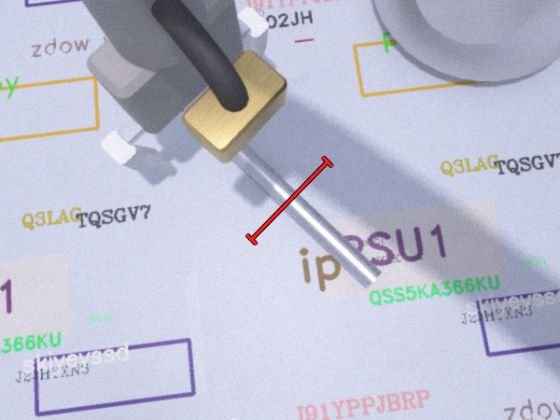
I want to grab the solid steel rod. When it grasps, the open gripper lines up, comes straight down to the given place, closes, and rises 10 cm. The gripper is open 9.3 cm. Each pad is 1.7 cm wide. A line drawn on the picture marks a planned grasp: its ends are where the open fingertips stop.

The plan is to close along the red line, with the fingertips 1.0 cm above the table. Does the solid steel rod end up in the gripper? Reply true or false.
true
